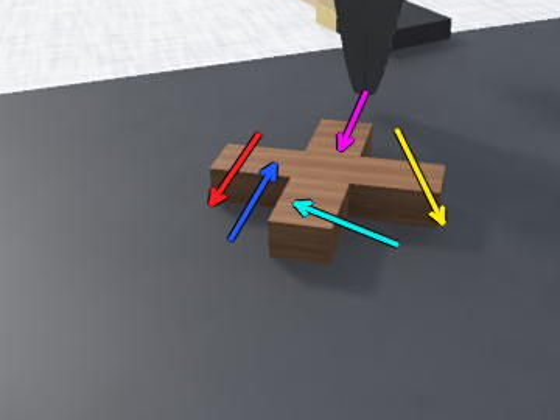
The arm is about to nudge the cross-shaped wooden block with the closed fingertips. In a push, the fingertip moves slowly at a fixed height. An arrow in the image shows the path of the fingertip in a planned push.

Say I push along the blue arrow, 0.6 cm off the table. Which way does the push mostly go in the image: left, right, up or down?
up

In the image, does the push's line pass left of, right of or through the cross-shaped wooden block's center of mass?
Left of it

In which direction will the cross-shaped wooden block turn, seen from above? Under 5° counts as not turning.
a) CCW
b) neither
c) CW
c
